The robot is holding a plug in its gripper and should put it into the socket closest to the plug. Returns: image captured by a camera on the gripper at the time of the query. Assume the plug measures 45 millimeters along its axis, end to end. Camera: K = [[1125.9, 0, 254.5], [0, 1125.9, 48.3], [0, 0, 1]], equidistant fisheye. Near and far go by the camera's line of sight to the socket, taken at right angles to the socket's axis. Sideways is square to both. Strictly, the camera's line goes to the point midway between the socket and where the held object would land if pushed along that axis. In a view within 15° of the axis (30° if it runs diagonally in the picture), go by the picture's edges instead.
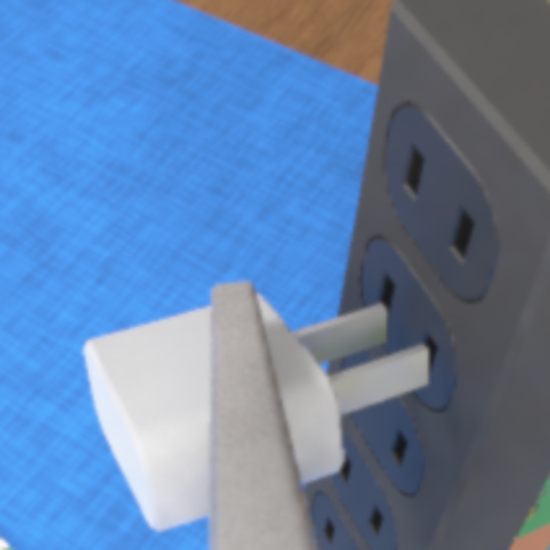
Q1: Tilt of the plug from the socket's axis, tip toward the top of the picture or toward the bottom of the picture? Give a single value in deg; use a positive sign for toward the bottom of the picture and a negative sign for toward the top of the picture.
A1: 1
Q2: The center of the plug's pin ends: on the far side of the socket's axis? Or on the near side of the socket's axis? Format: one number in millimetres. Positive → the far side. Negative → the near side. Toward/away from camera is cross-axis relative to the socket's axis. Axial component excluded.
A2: -2.4
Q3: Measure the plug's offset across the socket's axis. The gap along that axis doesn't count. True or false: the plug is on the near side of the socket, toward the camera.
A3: True
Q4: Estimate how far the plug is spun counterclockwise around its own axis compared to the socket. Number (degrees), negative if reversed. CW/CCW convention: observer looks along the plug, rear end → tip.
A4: 21
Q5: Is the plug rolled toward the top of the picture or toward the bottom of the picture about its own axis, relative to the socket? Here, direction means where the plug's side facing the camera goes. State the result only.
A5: Up
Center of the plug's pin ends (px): (406, 342)
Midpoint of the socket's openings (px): (406, 324)
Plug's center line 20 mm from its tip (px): (283, 383)
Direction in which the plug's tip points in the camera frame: [0.92, -0.21, 0.33]
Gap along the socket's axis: 2.1 mm
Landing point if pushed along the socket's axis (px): (418, 337)
